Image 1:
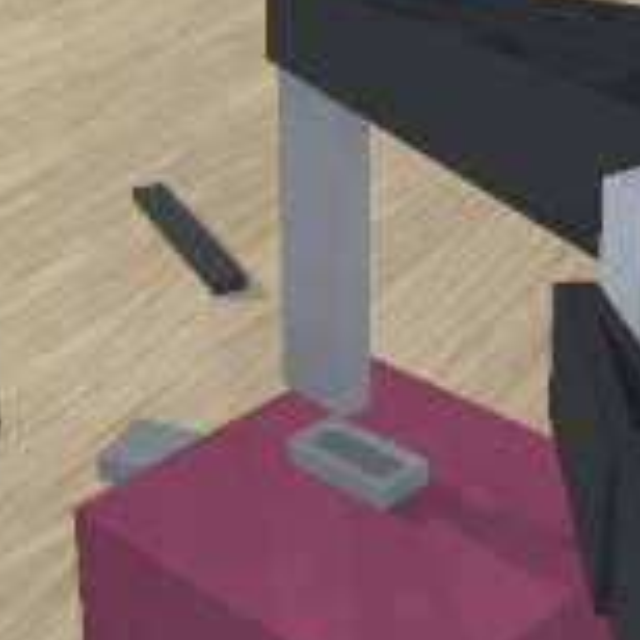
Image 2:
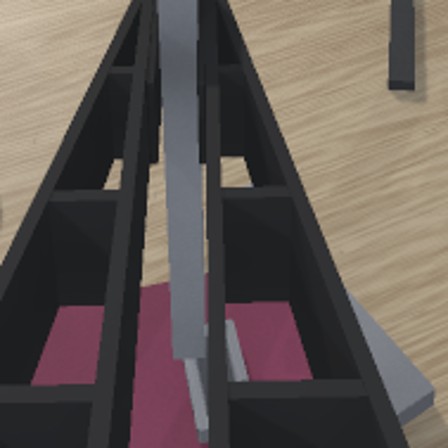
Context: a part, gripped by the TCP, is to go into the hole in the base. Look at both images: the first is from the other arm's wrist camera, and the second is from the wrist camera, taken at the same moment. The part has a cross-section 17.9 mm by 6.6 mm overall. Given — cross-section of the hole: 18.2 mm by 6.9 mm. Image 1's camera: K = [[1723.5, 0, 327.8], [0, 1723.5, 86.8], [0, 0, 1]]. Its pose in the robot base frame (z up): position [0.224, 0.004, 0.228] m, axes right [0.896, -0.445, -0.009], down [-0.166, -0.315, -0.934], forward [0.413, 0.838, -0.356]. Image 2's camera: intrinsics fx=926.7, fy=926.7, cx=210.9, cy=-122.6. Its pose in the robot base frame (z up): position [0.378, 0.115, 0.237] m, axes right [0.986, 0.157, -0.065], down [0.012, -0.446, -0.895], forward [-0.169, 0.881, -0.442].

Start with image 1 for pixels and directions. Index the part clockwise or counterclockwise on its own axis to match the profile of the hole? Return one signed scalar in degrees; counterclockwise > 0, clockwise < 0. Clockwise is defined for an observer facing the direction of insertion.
+11
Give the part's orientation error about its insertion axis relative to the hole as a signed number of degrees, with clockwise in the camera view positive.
11°
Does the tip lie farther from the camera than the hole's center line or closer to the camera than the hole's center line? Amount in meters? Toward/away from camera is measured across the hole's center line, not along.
closer, 0.001 m
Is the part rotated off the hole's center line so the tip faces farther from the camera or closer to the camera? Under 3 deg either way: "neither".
closer
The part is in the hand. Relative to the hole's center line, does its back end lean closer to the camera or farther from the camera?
farther
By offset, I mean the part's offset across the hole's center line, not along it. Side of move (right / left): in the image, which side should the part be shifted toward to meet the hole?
Right
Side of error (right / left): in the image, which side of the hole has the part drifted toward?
Left
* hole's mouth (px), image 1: (357, 450)
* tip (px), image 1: (325, 395)
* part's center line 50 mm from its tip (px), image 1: (323, 128)
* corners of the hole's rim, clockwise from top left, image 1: (307, 439), (333, 424), (407, 461), (382, 477)
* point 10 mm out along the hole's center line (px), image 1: (356, 402)
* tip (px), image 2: (189, 322)
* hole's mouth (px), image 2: (216, 371)
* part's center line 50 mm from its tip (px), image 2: (183, 129)
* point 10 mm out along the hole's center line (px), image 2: (213, 340)
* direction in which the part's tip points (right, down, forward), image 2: [0.02, 0.92, 0.38]
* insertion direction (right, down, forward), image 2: [0.07, 0.89, 0.44]
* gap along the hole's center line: 0.012 m
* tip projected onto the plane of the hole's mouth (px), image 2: (193, 360)
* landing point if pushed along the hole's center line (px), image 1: (326, 452)
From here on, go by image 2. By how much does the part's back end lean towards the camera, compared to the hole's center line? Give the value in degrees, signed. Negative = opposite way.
-4
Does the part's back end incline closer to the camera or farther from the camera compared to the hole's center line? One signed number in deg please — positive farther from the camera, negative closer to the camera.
+4
